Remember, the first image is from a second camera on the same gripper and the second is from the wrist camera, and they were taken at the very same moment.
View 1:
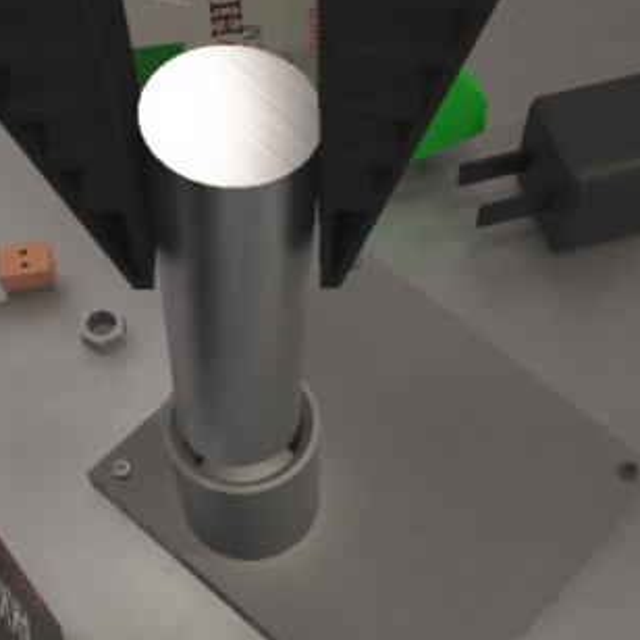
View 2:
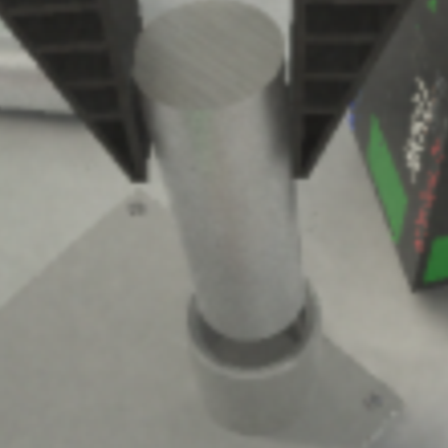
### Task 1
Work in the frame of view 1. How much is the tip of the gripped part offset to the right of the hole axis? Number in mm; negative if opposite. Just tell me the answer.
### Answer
-0.3

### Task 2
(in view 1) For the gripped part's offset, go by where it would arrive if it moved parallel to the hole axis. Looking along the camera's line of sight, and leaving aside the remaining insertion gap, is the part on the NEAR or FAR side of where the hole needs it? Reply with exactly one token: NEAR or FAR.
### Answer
NEAR

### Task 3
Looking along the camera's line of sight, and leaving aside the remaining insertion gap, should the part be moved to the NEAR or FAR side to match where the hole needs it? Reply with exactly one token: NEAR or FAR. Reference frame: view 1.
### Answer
FAR

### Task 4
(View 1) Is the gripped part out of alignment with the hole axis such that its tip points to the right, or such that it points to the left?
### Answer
Left

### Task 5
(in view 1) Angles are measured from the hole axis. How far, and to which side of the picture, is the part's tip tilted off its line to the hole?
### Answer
3° to the left

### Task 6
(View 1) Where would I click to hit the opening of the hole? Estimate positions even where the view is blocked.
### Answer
(241, 422)

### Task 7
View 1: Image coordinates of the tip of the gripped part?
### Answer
(238, 412)

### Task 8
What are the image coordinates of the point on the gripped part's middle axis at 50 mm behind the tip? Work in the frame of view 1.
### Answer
(234, 228)

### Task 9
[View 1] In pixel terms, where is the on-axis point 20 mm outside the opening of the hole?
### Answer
(234, 363)

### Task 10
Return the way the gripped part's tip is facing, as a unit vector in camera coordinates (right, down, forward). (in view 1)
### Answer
[-0.09, 0.39, 0.92]

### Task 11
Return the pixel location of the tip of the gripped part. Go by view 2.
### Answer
(250, 291)

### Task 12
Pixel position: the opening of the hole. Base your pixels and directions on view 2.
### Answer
(251, 314)

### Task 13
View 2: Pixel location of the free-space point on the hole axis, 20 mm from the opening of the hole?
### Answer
(247, 265)

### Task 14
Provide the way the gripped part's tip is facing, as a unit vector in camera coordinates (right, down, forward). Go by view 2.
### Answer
[0.02, 0.38, 0.93]

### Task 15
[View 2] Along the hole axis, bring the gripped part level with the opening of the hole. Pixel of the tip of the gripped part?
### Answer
(251, 307)

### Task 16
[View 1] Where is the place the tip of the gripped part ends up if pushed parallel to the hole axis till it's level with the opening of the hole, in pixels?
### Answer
(240, 430)

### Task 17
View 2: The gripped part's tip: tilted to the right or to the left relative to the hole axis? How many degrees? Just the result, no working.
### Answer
Right, 3°

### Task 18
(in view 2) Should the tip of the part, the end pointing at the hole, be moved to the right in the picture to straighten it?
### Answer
No

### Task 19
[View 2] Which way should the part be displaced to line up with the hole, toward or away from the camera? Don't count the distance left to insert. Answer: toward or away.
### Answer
toward
